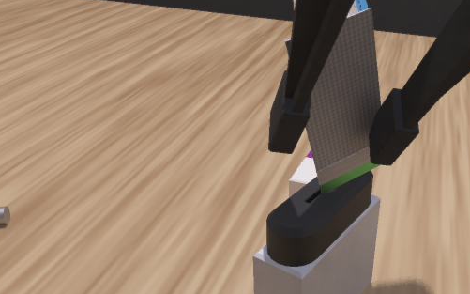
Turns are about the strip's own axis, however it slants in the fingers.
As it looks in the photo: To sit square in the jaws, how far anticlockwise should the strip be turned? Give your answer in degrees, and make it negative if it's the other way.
-22
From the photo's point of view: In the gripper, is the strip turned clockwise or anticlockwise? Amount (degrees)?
22° anticlockwise
